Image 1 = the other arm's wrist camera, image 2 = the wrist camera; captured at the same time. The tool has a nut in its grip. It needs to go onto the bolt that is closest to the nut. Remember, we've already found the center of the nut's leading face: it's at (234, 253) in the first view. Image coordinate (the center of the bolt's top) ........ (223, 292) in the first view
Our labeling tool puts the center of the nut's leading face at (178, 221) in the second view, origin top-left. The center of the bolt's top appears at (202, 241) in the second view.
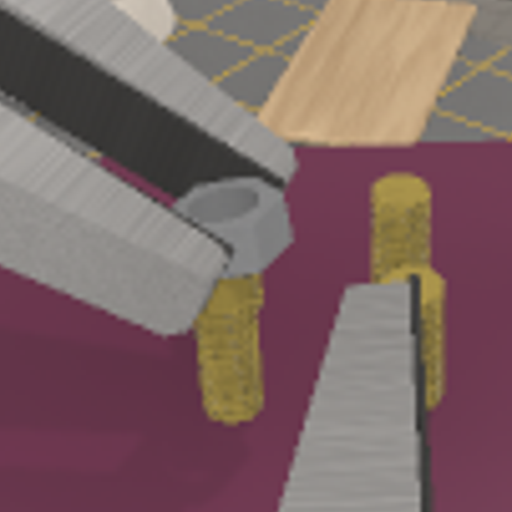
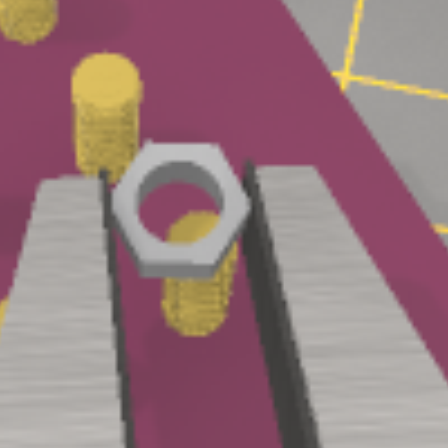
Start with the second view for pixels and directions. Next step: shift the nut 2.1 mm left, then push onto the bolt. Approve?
Not yet. That move goes the wrong way. Swing the nut's tail end 10 deg to the far side, pivoting on its leading end. Shift the nut 2.1 mm right. Then push it straight on.
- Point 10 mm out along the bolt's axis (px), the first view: (215, 200)
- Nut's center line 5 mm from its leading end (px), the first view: (223, 205)
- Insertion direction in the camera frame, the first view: [-0.04, 0.76, 0.65]
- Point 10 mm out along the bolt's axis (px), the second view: (210, 184)
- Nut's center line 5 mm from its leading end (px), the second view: (179, 202)
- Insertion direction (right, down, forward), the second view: [-0.03, 0.41, 0.91]
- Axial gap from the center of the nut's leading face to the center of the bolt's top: 3.1 mm
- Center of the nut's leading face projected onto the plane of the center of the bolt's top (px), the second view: (177, 238)
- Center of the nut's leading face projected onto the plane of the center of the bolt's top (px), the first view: (236, 280)
